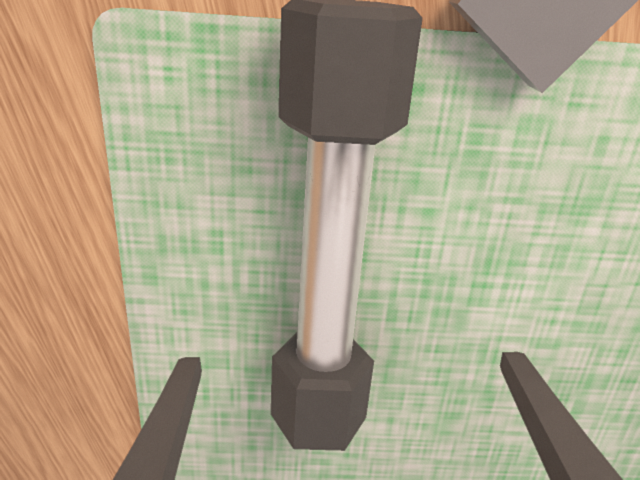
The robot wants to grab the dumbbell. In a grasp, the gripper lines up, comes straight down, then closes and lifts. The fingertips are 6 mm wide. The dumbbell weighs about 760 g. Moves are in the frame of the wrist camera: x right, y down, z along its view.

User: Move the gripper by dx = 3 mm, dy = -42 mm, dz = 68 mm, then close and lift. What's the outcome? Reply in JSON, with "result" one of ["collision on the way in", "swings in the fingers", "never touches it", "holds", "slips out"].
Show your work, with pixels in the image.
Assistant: Open fingertips: [244, 225] and [451, 222]
Their height above the table: 3 mm
Way in: clear.
The fingers overlap it by 29 mm from their tips.
Width at the pads: 24 mm
Once gripped, the pads press on it about 5° from head-on.
Weight: about 760 g
Center of mass: [332, 253], 5 mm horizontally from the middle of where it's gripped
The pads can hold that.
Answer: {"result": "holds"}

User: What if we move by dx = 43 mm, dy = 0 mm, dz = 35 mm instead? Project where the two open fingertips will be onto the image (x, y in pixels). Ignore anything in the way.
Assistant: [342, 340] and [586, 336]

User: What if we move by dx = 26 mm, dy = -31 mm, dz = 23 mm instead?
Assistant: [294, 252] and [553, 249]
